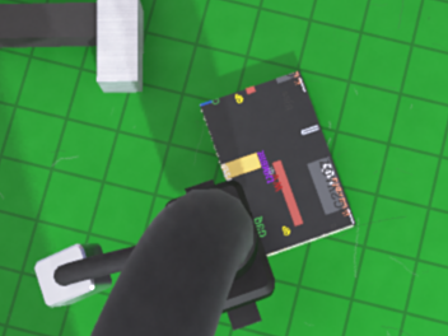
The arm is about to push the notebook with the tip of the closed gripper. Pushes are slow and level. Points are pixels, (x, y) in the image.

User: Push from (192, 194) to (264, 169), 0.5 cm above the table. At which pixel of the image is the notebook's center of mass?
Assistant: (277, 164)

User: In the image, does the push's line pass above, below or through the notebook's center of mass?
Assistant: Through it

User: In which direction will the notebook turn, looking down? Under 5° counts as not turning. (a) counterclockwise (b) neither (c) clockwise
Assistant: b
